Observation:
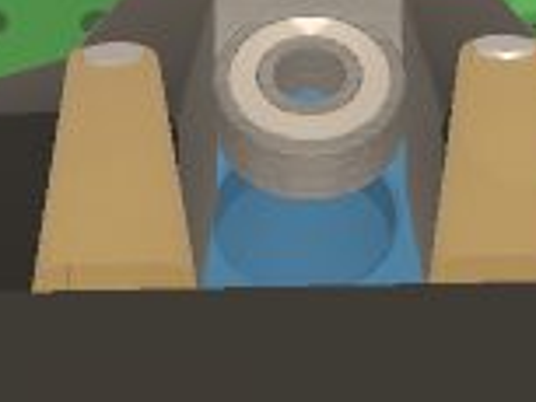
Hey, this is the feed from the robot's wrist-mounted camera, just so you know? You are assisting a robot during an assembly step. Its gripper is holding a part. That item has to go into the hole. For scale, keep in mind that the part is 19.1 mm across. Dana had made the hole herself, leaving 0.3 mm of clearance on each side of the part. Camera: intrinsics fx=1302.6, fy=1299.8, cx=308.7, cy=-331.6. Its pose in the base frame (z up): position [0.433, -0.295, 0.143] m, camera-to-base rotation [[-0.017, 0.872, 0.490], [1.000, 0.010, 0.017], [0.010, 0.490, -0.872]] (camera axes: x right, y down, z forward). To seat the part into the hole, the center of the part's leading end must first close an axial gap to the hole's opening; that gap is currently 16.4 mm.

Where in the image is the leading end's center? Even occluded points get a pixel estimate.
(309, 120)
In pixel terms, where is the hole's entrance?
(304, 206)
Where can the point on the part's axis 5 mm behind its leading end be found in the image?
(309, 84)
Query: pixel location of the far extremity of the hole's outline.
(306, 133)
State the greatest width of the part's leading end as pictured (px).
190 px
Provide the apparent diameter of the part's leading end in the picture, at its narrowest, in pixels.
149 px
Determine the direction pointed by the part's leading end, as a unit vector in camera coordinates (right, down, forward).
[0.00, 0.87, 0.49]
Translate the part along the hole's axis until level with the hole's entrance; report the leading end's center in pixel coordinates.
(306, 227)
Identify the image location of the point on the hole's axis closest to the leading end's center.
(307, 99)
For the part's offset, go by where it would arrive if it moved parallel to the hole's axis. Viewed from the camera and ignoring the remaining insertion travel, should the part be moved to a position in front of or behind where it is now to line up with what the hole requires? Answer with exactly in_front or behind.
behind
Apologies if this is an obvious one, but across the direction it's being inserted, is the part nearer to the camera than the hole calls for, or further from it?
nearer
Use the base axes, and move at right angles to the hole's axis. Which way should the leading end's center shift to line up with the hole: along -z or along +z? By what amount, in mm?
-z, 3 mm
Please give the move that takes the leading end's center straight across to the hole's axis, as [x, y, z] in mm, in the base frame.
[0.0, -0.2, -2.6]
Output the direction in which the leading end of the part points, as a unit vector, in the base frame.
[1.00, 0.02, 0.00]
